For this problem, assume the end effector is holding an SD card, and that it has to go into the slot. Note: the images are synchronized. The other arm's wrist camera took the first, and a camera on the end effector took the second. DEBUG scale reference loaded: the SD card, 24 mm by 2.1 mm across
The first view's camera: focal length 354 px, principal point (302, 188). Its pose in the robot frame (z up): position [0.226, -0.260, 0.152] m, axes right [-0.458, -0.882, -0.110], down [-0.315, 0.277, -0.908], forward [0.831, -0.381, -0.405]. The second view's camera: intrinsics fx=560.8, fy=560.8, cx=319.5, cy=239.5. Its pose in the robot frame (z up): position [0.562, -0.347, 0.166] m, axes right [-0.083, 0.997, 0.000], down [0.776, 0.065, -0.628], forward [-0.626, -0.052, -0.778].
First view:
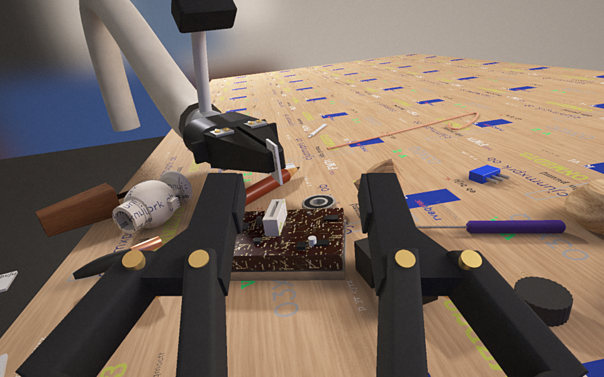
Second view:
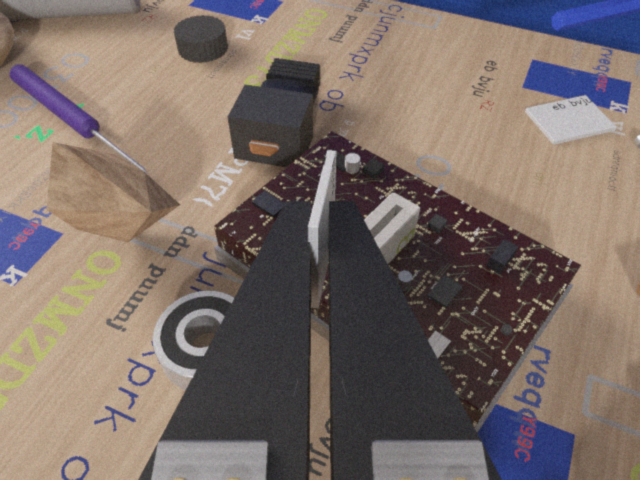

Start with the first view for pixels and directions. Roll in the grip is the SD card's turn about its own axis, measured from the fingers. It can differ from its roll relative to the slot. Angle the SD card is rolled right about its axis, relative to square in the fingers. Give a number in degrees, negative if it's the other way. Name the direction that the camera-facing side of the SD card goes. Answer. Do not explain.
-10
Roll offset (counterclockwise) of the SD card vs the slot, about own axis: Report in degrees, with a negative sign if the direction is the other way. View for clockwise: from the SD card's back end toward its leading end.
29
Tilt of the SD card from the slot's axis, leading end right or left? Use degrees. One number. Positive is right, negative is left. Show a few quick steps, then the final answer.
Leading end at (277, 180)
30 mm back along its center line: (271, 144)
If it were straight, that would be at (271, 144)
The difference has a component of 0.0 px right
At about 1.29 px/mm, that's 0.0 / 1.29 = 0.0 mm
Its back end leans asin(0.0 / 30) = 0° that way
So: 0
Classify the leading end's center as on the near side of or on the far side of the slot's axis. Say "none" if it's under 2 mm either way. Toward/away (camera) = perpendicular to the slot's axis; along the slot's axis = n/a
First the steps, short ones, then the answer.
The first view: leading end at (277, 180), slot at (274, 208)
The second view: leading end at (322, 270), slot at (377, 228)
Let g be the gap along the axis, d the offset away from the first view's camera, and s the offset to the right in the first view
s ≈ 5.5 mm
In the first view it looks 22.3 mm out along the axis: 0.9 g + 0.45 d - 0.01 s = 22.3
In the second view it looks -12.7 mm out along the axis: 0.65 g - 0.73 d + 0.21 s = -12.7
Solving: g = 10.6 mm, d = 28.4 mm
So: Far side
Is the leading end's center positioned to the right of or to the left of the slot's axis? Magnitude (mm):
5.5 mm right
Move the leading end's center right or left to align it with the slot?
Left
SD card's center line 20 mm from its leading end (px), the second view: (322, 221)
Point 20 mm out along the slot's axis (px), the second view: (382, 183)
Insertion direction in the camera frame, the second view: [0.00, 0.63, 0.78]
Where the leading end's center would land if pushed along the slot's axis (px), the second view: (322, 292)
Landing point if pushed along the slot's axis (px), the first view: (278, 192)
